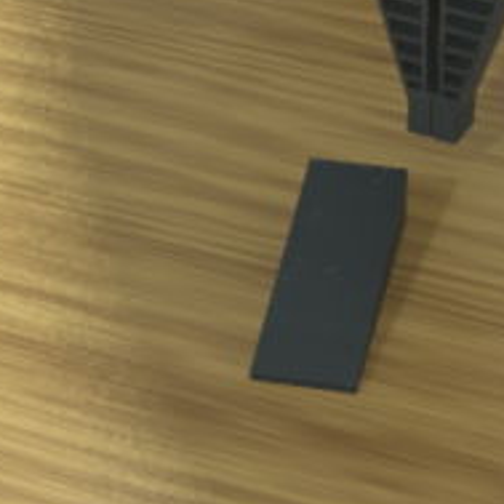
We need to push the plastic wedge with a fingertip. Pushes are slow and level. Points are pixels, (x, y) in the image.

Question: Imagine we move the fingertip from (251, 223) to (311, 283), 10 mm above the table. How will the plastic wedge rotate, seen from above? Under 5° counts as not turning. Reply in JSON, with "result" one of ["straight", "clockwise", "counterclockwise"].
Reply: {"result": "counterclockwise"}
